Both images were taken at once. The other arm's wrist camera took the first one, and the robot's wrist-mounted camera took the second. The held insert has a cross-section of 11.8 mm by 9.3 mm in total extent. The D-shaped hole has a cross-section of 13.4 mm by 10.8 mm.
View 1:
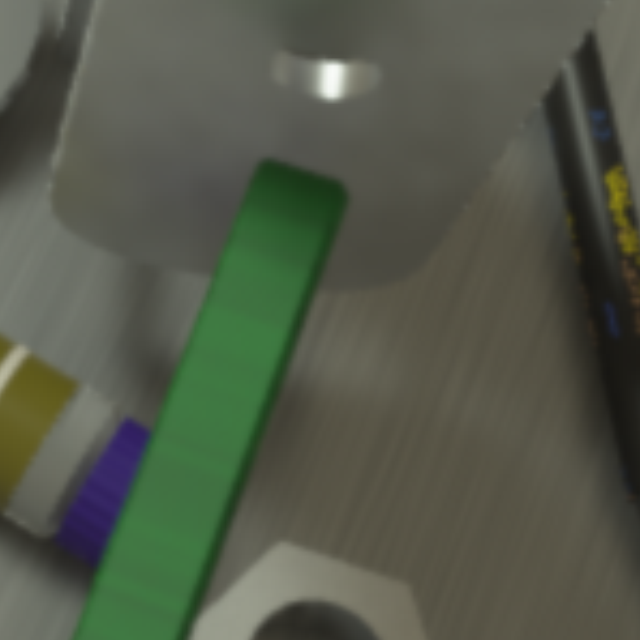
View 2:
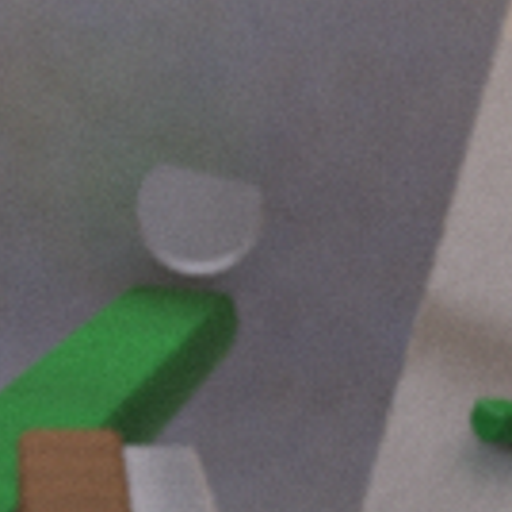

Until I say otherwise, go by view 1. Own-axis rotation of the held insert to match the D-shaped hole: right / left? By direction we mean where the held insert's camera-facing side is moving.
Right
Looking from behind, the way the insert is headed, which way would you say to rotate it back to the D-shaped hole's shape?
Clockwise.
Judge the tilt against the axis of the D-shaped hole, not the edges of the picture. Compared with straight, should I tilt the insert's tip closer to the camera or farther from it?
Closer to the camera.
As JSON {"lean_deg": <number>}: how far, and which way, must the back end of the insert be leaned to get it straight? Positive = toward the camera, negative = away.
{"lean_deg": -2}
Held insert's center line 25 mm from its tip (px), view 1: (235, 361)
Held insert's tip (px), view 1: (304, 178)
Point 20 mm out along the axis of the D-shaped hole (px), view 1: (309, 226)
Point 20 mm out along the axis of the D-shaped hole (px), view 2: (201, 259)
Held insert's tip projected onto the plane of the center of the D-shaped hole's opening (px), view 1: (311, 103)
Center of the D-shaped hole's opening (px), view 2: (199, 212)
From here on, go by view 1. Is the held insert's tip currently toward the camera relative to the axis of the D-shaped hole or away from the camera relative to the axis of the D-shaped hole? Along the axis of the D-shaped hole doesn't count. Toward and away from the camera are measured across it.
Away
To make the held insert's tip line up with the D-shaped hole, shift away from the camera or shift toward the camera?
Toward
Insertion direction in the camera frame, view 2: [0.12, -0.27, 0.95]
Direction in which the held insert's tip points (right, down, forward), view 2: [0.34, -0.21, 0.92]
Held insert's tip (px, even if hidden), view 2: (182, 319)
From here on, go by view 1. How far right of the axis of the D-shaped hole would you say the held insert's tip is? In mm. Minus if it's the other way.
-1.1
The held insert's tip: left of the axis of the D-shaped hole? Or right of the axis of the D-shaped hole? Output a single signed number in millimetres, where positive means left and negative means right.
1.1
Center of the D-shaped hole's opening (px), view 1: (324, 71)
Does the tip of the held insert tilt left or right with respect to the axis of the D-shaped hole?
Right
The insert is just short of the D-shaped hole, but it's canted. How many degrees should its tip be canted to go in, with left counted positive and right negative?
+13°
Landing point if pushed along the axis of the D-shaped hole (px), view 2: (182, 292)
